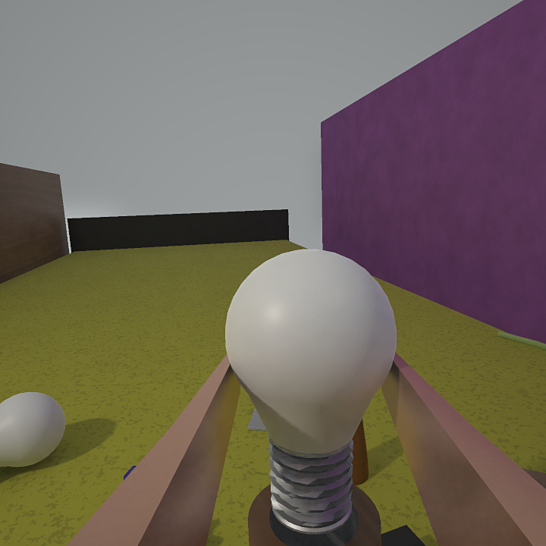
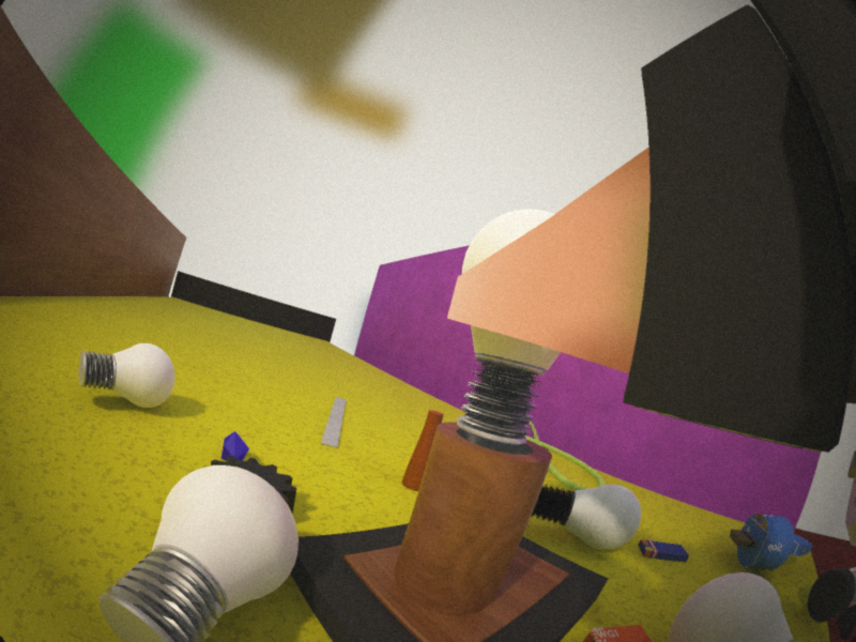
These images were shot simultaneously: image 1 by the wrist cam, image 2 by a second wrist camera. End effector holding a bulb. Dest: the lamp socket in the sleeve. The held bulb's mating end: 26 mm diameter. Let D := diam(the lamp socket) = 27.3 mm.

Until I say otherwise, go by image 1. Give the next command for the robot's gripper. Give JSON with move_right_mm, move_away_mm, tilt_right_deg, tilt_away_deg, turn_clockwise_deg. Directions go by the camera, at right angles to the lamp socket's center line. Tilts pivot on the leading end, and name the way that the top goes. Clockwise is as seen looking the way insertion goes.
{"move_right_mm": 0.5, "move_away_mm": -2.8, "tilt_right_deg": 0, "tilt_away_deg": -1, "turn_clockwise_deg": 0}
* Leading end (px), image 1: (311, 505)
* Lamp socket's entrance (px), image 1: (313, 516)
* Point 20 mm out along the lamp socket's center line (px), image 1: (312, 457)
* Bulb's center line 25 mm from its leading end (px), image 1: (310, 431)
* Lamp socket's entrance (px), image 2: (495, 440)
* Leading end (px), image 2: (491, 434)
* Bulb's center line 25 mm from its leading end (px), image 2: (510, 364)
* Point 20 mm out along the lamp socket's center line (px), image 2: (511, 383)
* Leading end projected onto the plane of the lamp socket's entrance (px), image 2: (490, 437)
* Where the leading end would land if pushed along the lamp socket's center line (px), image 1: (311, 509)
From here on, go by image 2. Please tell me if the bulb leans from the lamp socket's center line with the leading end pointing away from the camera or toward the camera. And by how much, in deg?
1 deg toward
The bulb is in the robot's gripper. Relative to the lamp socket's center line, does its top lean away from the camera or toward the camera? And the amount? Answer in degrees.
1 deg away
